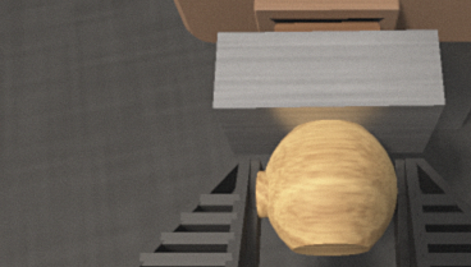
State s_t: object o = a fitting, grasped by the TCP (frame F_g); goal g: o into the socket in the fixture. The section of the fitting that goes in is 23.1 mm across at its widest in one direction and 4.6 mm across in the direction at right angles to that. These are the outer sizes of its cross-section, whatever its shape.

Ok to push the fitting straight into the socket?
Yes. It's lined up and straight, so push it straight in.

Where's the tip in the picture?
x=327, y=29

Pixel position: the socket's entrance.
x=326, y=26

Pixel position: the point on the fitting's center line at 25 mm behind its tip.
x=328, y=130

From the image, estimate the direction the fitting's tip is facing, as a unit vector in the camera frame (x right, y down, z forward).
[-0.02, -0.95, 0.30]

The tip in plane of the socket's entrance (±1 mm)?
Yes

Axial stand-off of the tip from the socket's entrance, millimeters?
1 mm

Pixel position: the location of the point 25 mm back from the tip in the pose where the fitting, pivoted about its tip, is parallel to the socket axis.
x=327, y=129

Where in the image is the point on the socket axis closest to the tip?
x=326, y=29
